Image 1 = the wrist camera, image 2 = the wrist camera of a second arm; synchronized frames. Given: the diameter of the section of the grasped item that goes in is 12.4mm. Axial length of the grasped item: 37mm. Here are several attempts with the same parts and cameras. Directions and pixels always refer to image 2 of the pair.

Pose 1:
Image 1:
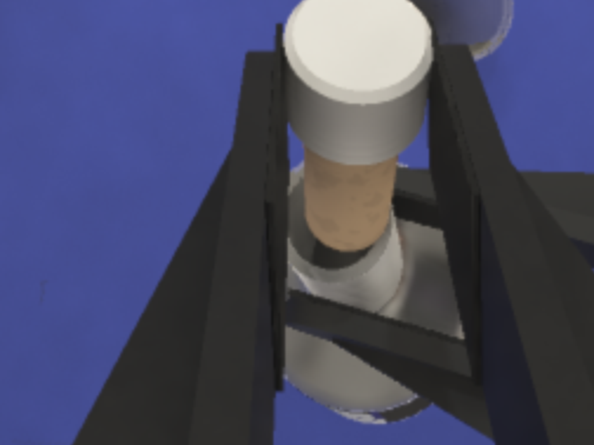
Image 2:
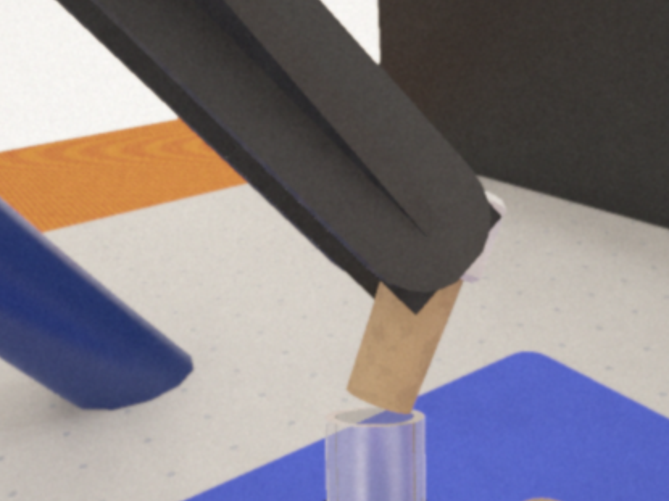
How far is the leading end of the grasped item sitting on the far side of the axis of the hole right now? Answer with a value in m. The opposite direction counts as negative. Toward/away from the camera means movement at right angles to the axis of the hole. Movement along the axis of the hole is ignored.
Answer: -0.0021
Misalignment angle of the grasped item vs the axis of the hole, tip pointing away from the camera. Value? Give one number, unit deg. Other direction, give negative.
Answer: 1
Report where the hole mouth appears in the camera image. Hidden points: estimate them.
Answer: [374, 416]

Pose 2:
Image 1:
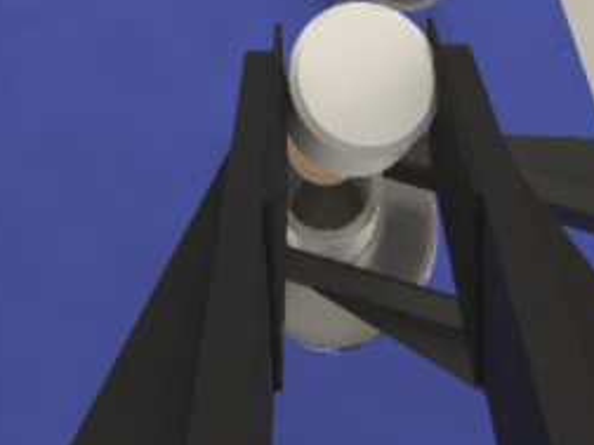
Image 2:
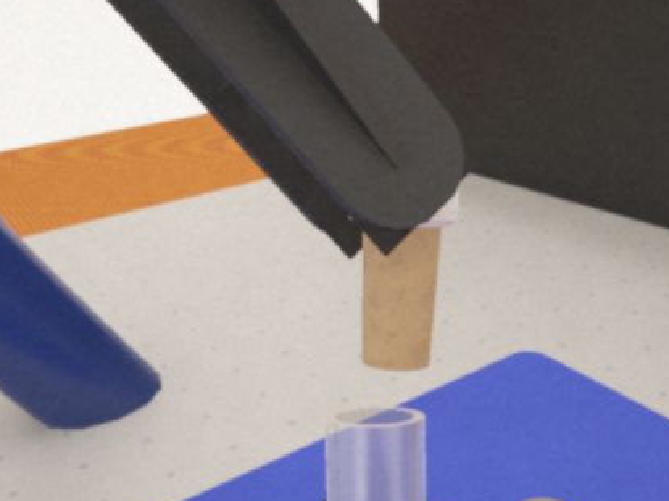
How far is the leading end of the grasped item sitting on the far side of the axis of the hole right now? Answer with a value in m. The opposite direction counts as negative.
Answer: 0.0011
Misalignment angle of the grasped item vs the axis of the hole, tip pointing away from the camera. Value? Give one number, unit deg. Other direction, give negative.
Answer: 7
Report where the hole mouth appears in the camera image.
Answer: [374, 416]

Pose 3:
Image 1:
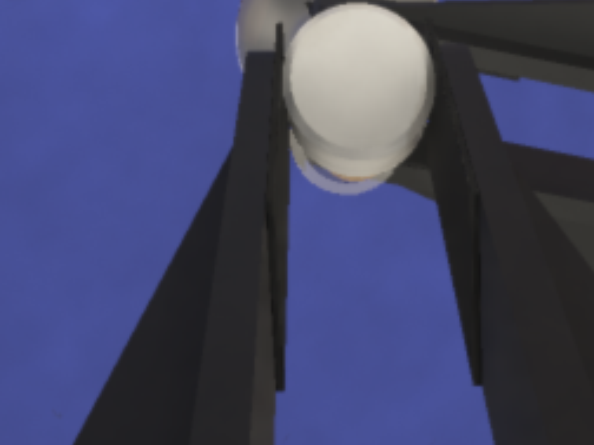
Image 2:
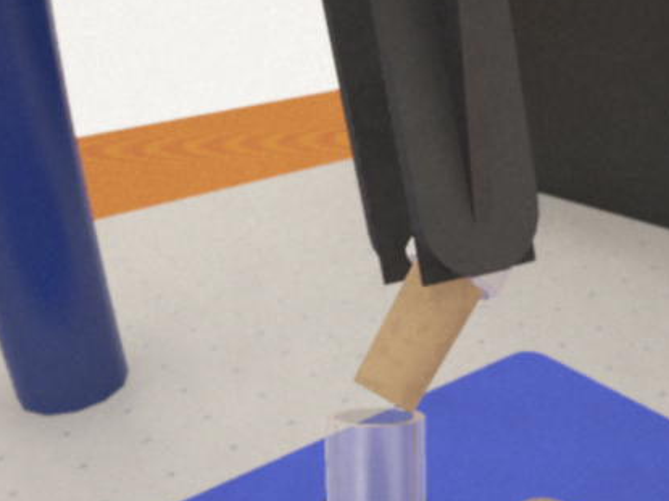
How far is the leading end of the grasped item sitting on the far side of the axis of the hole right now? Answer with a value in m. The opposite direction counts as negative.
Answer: -0.0007
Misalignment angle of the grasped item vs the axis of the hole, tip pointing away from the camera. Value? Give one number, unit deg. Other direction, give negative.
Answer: -11
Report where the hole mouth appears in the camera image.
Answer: [374, 416]

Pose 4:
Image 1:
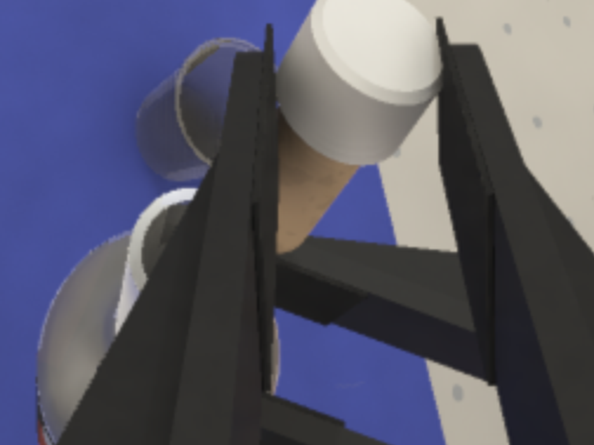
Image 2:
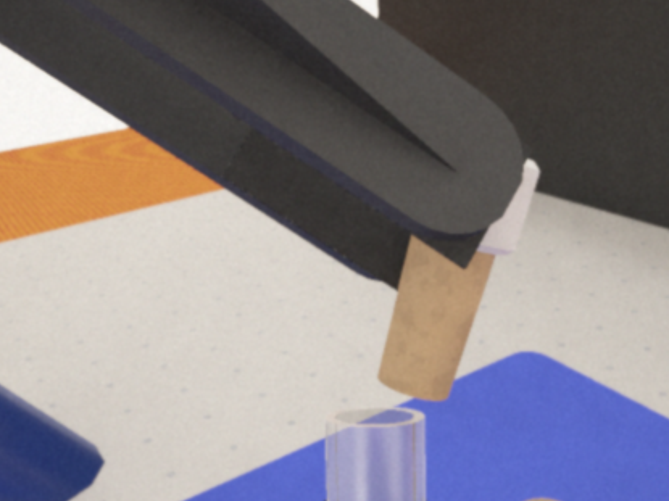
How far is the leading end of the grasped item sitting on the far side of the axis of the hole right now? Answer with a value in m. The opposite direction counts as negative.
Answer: -0.0082
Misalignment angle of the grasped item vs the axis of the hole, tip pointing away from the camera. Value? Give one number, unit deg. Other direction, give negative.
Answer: 8
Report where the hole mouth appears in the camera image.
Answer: [374, 416]

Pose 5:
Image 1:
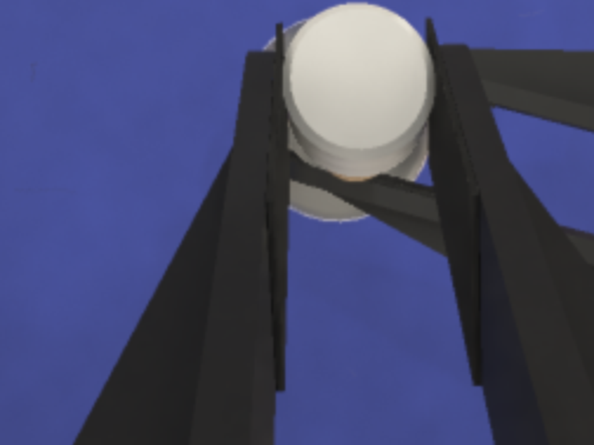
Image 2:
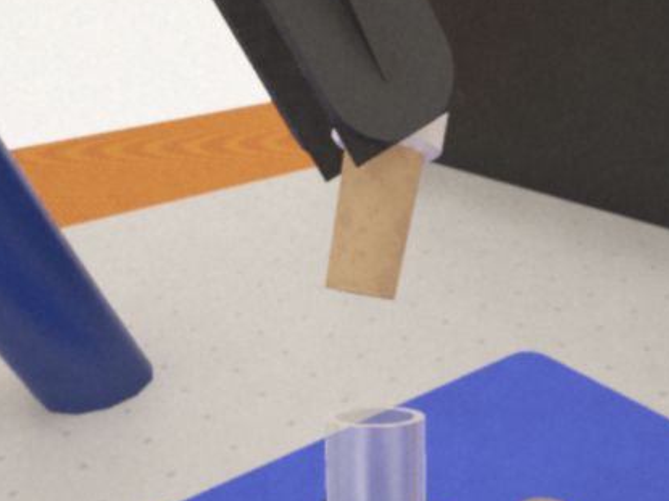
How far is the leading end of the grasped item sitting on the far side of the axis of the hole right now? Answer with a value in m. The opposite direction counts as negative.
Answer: -0.0039
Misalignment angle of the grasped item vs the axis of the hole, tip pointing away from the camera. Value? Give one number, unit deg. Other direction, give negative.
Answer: -3
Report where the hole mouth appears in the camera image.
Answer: [374, 416]
